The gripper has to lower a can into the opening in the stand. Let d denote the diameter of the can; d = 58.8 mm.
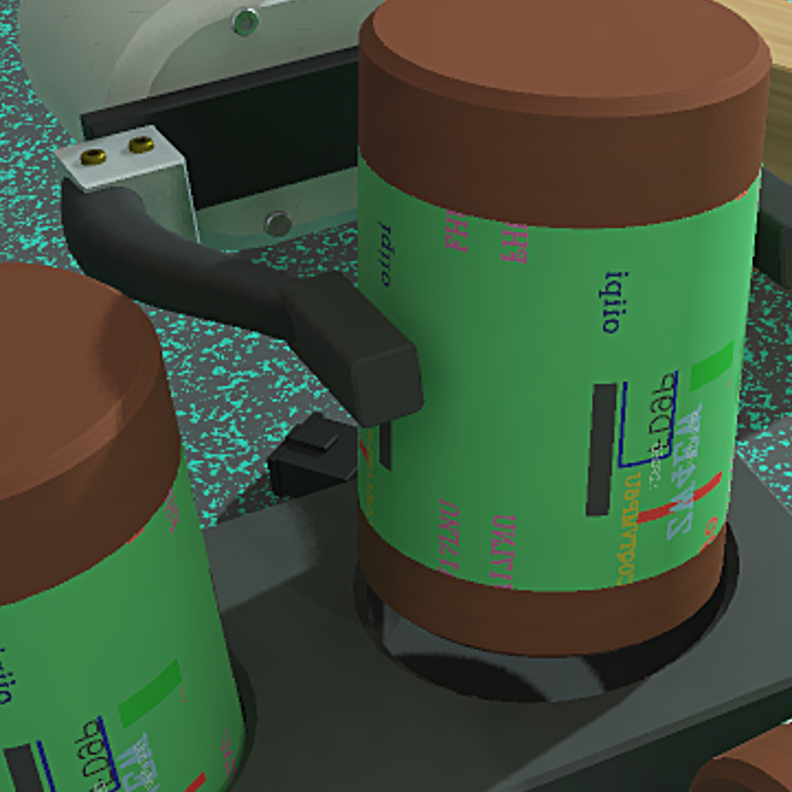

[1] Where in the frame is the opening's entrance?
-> (546, 567)
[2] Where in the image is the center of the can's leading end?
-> (541, 560)
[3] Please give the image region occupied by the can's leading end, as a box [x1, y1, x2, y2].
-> [371, 474, 708, 658]
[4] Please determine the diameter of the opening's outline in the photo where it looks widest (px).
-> 362
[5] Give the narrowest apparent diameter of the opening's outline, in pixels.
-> 234
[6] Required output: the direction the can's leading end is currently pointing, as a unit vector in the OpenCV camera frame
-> [-0.08, 0.87, 0.48]
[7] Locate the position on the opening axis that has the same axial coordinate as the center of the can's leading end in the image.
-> (544, 541)
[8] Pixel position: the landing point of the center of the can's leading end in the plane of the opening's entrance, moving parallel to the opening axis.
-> (543, 586)
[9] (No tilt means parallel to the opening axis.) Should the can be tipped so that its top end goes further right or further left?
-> left
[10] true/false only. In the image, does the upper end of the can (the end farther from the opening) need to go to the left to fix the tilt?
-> true
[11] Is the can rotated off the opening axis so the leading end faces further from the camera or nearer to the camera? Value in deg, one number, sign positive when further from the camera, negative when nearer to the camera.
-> -7
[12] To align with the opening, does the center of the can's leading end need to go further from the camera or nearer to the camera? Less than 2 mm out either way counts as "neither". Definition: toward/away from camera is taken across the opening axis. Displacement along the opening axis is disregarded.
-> further
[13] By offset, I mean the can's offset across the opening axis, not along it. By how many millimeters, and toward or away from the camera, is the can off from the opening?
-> 4.7 mm toward the camera.
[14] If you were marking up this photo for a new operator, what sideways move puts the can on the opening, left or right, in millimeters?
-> Right, 0.8 mm
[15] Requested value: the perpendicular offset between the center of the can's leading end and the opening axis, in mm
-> 4.7
